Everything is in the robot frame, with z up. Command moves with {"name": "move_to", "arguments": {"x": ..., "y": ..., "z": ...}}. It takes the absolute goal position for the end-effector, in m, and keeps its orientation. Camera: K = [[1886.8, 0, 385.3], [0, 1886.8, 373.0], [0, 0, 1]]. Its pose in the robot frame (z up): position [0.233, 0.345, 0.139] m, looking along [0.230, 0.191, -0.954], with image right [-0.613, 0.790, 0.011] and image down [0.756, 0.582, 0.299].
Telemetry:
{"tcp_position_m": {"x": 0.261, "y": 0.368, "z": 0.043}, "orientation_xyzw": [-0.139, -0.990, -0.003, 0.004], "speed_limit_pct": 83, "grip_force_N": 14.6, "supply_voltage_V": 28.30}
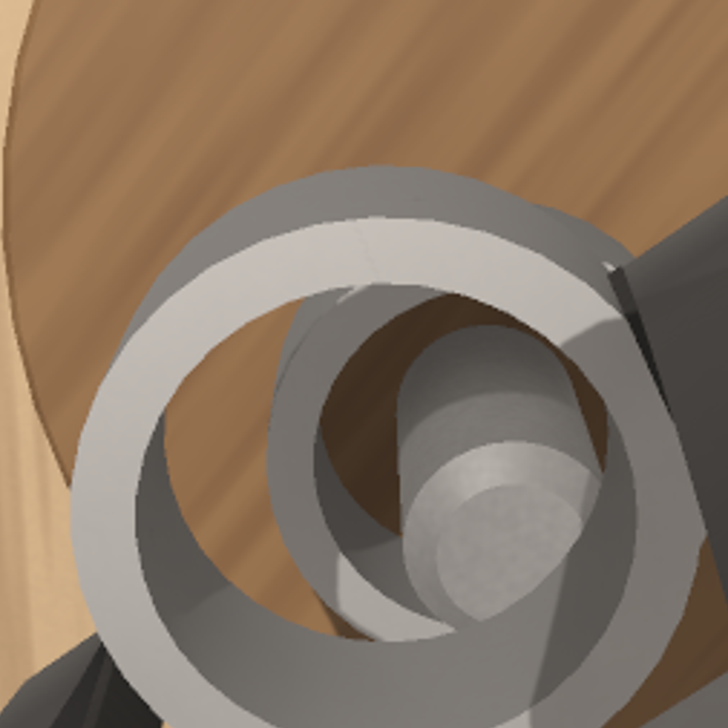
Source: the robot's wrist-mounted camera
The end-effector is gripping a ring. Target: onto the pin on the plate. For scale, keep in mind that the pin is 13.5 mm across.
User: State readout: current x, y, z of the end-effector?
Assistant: {"x": 0.261, "y": 0.368, "z": 0.043}

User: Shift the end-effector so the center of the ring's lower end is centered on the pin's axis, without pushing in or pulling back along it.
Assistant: {"name": "move_to", "arguments": {"x": 0.264, "y": 0.380, "z": 0.043}}

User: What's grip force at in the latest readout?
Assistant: 14.6 N

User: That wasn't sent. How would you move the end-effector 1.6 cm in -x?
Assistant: {"name": "move_to", "arguments": {"x": 0.245, "y": 0.368, "z": 0.043}}
